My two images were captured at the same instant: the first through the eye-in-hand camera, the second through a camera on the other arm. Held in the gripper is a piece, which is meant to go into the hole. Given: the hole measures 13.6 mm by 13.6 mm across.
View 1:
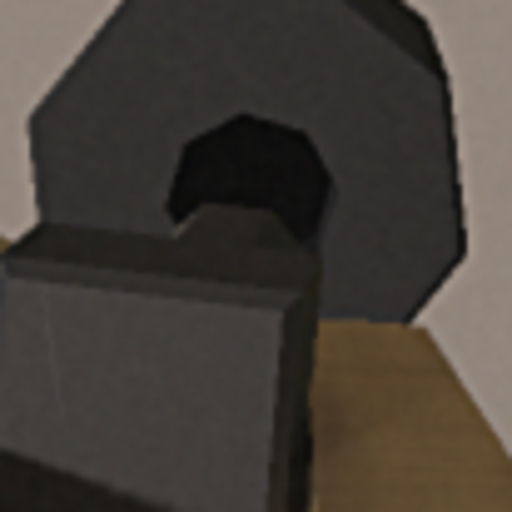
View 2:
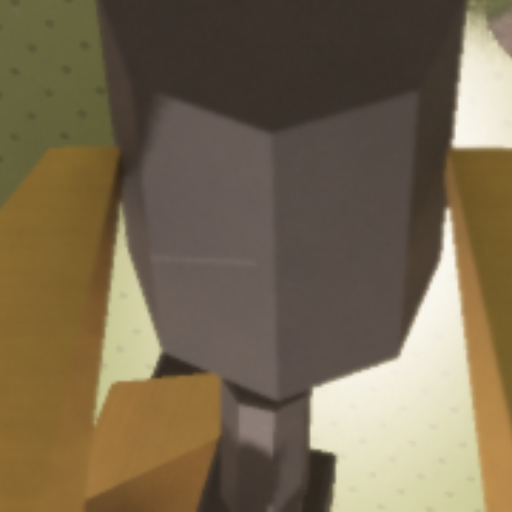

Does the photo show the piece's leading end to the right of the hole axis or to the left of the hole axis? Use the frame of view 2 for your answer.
left

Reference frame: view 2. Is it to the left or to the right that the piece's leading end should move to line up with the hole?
right

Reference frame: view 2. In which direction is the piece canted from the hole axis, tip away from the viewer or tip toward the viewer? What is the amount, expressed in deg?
6° away

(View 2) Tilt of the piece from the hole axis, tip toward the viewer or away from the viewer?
away

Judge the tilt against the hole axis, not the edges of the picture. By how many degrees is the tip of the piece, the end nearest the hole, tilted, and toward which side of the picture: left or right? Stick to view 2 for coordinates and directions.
2° to the right
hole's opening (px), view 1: [252, 199]
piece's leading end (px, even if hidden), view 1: [233, 285]
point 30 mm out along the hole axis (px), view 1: [239, 273]
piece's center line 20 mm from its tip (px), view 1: [190, 348]
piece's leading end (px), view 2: [267, 368]
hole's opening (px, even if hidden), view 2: [277, 251]
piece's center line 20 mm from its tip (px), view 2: [265, 457]
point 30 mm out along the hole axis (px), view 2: [280, 383]
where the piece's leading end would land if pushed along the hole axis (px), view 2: [263, 251]
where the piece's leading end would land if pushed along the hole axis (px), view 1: [245, 218]
